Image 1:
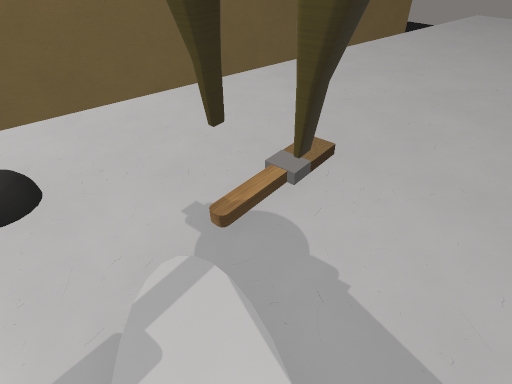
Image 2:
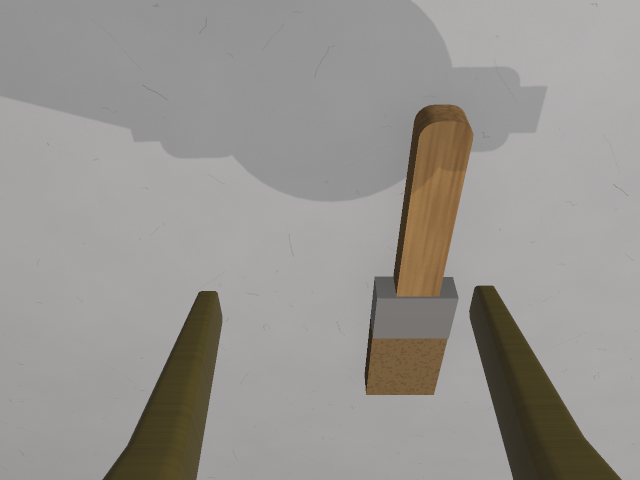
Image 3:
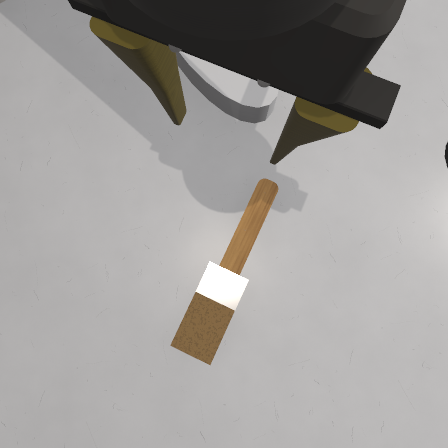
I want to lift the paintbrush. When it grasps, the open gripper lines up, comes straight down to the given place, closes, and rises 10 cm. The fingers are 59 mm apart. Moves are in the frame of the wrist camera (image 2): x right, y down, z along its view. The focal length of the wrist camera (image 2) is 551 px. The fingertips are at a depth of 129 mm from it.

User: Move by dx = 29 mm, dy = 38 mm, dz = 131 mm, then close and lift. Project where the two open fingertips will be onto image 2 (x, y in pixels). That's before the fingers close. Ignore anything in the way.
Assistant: (331, 353) and (456, 351)

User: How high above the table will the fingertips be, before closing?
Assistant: 9 mm

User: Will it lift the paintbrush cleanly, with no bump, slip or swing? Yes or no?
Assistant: Yes

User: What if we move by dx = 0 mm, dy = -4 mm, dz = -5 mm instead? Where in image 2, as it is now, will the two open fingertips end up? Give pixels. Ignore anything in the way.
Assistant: (215, 289) and (478, 284)

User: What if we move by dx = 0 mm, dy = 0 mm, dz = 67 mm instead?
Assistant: (254, 281) and (419, 278)

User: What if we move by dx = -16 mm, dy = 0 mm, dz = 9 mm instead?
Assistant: (161, 301) and (396, 297)

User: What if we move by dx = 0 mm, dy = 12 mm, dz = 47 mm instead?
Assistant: (246, 325) and (430, 322)

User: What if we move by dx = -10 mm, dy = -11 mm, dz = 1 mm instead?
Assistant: (177, 257) and (427, 252)

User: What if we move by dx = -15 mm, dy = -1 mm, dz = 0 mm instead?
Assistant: (156, 300) and (408, 295)

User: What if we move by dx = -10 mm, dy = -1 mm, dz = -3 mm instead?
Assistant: (175, 300) and (433, 295)

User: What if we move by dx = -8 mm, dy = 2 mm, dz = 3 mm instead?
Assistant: (188, 309) and (433, 304)
